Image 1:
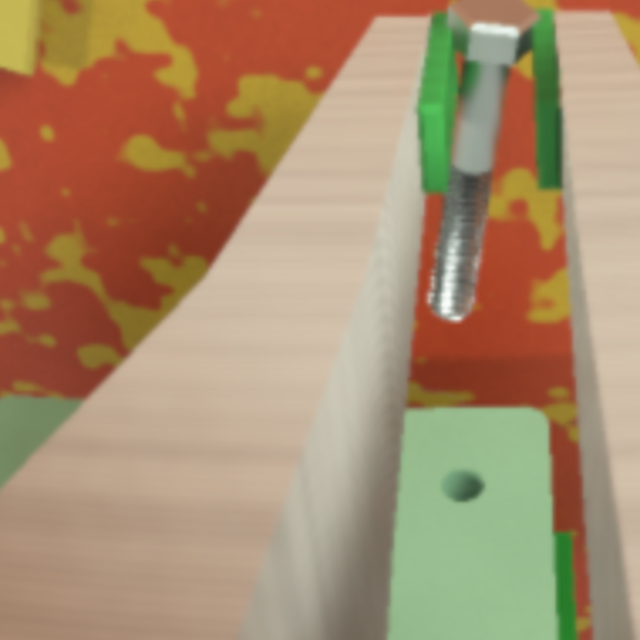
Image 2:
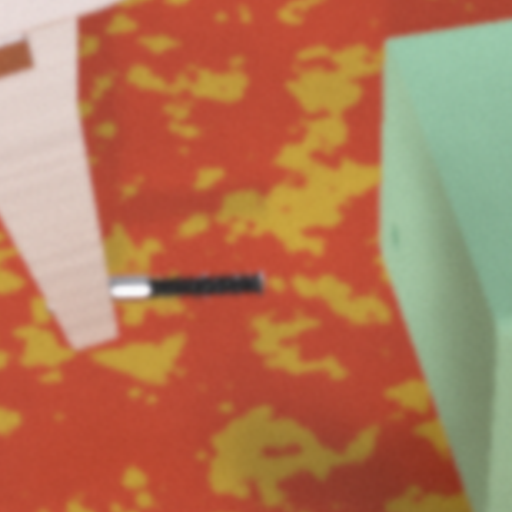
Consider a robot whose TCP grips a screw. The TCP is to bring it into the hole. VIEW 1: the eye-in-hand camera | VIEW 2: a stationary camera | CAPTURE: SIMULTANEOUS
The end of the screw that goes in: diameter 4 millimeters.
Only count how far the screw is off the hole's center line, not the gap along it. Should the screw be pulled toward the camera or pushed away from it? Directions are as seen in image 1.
pulled

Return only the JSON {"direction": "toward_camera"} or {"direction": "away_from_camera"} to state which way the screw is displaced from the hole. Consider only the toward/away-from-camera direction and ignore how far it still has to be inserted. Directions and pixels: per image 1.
{"direction": "away_from_camera"}

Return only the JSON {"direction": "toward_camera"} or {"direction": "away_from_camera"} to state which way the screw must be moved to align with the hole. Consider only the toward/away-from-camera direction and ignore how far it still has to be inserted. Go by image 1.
{"direction": "toward_camera"}

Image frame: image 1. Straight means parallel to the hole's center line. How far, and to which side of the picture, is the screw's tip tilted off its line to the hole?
10° to the left

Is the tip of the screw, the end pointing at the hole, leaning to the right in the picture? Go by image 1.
No
